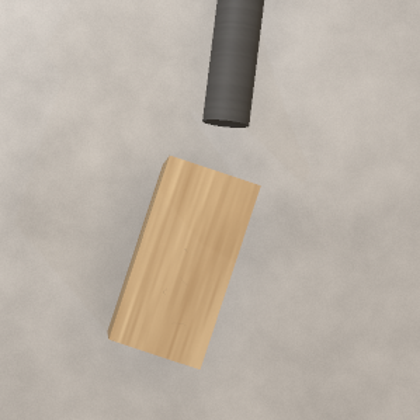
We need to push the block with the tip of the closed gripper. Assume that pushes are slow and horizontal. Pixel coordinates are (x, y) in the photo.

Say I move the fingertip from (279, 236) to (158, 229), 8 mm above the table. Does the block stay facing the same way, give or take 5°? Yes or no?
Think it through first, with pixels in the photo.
In the photo, it goes mostly left.
The center of mass is at (180, 262).
The push's line passes above the center of mass.
Pushing left, above the center of mass, turns it counterclockwise.
Answer: No
